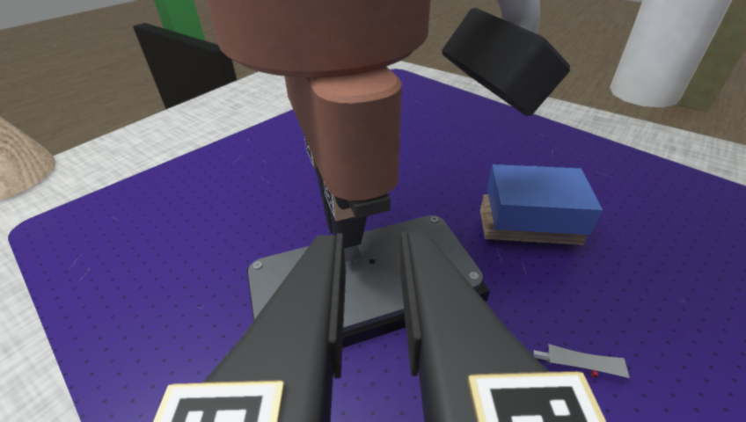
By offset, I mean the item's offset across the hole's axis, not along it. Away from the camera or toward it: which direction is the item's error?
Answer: Toward the camera.
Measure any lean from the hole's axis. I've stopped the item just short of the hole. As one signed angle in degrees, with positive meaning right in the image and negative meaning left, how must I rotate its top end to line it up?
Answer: 5°
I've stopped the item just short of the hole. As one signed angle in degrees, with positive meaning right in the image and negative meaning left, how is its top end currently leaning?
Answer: -5°
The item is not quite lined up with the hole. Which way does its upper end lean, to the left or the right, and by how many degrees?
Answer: To the left, 5°
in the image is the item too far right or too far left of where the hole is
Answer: too far left
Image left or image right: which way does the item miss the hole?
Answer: Image left
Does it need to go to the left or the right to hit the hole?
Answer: right
